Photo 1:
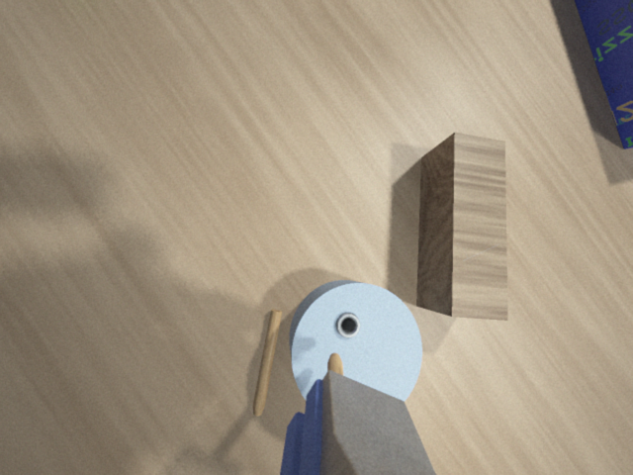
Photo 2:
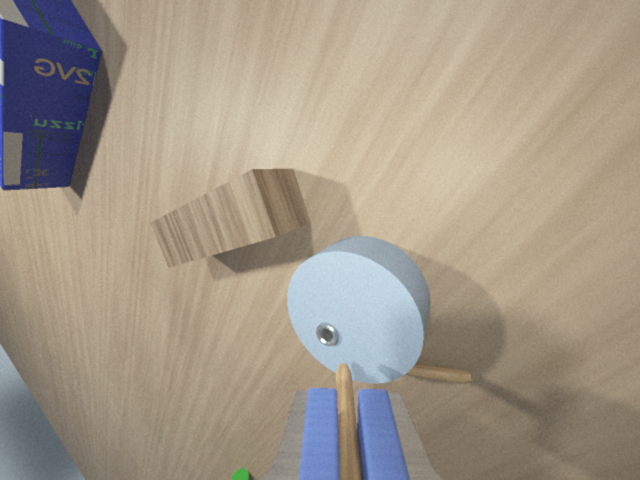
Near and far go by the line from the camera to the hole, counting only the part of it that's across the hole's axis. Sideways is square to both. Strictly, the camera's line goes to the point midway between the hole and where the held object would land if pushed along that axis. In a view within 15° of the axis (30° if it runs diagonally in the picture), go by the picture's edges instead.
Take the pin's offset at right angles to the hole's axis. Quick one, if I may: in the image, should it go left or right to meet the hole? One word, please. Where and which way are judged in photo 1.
right
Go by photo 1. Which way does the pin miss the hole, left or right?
left
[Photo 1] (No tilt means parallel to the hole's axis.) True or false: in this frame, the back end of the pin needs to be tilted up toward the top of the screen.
True
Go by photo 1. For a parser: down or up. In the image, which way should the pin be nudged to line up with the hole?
up
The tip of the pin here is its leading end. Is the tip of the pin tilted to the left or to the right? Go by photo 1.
The tip is tilted to the right.
